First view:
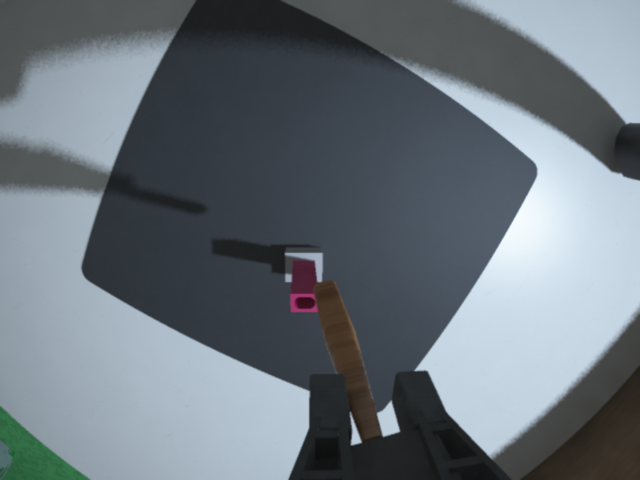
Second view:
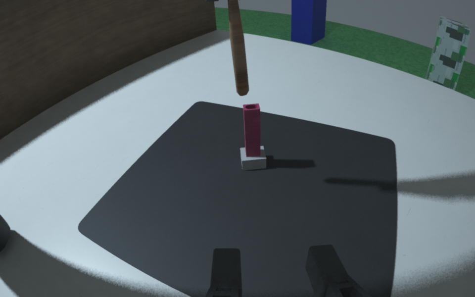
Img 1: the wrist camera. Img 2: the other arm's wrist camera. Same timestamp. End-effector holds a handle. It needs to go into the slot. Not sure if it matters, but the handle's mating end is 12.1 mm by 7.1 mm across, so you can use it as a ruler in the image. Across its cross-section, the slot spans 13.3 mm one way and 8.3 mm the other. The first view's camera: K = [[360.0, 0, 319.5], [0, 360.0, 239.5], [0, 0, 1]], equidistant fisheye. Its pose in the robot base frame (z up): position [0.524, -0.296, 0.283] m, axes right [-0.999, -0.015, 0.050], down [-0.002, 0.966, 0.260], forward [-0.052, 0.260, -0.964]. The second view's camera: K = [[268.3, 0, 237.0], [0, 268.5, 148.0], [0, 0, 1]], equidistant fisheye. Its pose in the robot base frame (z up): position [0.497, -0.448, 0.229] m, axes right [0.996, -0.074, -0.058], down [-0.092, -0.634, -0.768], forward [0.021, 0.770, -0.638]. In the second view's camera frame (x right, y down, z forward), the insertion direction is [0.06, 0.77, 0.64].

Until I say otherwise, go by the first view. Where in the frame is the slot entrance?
[304, 303]
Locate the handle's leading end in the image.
[323, 284]
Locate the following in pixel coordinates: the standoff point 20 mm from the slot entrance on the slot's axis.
[305, 318]
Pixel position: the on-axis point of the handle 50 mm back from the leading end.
[337, 329]
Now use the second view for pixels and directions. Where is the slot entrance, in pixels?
[251, 106]
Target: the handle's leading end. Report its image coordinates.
[243, 94]
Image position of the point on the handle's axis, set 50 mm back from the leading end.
[237, 44]
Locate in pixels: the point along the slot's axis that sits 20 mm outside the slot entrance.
[250, 90]
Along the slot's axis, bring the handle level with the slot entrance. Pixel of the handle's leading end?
[244, 119]
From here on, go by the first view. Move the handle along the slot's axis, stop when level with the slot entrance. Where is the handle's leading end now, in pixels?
[321, 266]
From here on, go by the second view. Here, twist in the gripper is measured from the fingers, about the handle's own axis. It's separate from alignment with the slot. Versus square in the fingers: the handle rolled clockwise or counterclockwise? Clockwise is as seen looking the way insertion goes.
Counterclockwise
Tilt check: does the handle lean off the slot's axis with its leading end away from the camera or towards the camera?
Away
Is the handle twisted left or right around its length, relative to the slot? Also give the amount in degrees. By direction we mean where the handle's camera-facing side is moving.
Right, 14°
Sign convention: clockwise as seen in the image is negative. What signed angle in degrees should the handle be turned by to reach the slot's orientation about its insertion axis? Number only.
-14
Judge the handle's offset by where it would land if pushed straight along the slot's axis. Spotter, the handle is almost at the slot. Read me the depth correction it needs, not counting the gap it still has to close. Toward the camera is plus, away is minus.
-24 mm
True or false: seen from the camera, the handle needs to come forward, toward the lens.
False
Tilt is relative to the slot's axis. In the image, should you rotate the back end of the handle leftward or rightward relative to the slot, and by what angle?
Rightward, 3°
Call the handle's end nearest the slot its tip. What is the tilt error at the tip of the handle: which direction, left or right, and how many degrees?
Right, 3°
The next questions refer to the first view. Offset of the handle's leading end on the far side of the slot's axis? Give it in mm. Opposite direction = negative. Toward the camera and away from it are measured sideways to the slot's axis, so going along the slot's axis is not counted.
-23
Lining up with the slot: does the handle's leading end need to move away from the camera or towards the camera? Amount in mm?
Away, 23 mm
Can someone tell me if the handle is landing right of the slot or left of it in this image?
It's landing right of it.
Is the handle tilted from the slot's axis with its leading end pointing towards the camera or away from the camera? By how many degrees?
Away, 1°
